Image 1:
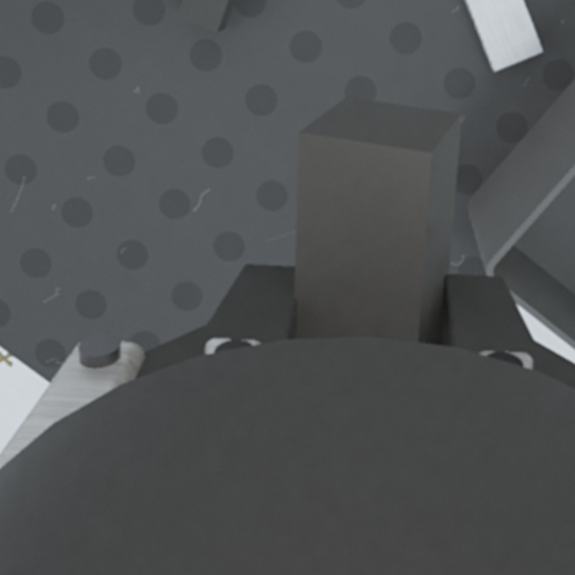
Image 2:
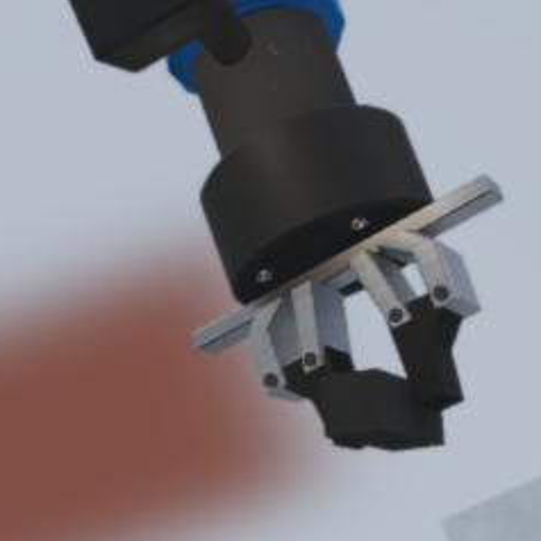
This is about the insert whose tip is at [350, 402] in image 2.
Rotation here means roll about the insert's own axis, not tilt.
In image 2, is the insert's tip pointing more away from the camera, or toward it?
Toward
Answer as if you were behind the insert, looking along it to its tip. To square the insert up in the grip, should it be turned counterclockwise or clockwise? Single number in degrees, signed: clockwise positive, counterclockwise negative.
+17
